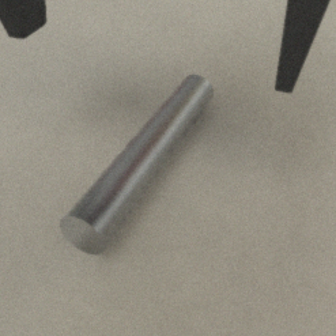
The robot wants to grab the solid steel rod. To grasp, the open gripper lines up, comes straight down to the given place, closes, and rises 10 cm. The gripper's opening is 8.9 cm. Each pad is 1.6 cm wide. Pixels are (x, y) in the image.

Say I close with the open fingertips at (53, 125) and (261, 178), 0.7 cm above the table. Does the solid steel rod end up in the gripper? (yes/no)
yes
